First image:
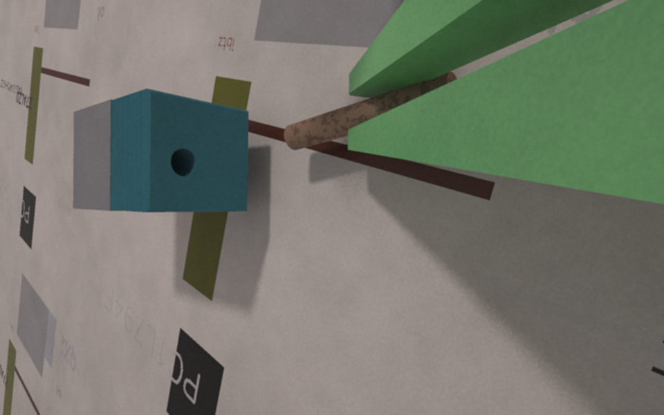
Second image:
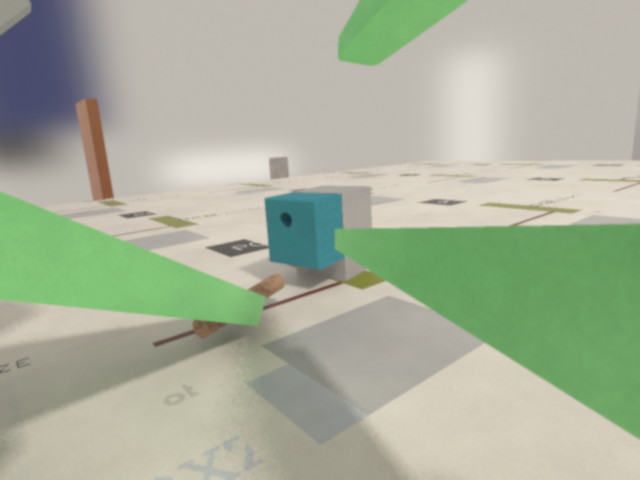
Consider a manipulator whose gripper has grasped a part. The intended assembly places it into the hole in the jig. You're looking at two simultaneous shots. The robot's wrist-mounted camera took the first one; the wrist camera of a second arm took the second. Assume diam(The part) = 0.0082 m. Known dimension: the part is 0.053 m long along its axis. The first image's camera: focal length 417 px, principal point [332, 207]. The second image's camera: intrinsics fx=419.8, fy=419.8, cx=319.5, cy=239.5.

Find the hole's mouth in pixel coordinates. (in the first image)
[183, 162]

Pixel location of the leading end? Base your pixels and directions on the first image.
[293, 137]

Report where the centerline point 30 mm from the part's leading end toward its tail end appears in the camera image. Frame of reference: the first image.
[372, 113]

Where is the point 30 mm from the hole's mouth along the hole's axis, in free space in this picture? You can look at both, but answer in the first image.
[247, 156]

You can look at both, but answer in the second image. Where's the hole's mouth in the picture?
[285, 220]

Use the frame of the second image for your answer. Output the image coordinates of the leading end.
[278, 281]

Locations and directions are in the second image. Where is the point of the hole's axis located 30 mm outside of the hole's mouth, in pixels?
[244, 231]

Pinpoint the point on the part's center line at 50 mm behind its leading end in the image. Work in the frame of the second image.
[206, 324]

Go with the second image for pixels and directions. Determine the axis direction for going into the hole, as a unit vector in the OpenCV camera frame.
[0.58, -0.22, 0.78]

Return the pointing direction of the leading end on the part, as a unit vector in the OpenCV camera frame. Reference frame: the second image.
[0.47, -0.25, 0.85]

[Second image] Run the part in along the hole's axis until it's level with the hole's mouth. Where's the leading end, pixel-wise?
[302, 270]

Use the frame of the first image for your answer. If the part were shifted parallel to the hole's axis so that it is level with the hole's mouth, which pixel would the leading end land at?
[253, 142]

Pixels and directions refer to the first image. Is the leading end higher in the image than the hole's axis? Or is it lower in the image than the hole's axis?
higher

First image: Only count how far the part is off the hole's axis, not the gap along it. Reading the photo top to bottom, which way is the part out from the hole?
Toward the top

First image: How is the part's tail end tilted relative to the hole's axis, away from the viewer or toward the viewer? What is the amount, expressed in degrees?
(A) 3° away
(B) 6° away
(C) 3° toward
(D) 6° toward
A

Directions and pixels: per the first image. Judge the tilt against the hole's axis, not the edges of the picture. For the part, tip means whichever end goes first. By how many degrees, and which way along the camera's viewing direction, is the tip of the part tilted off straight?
3° toward the camera

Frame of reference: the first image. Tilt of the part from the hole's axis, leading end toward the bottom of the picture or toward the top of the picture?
down

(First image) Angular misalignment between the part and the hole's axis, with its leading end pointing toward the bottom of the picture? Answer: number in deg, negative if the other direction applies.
7

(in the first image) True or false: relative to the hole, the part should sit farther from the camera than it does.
False
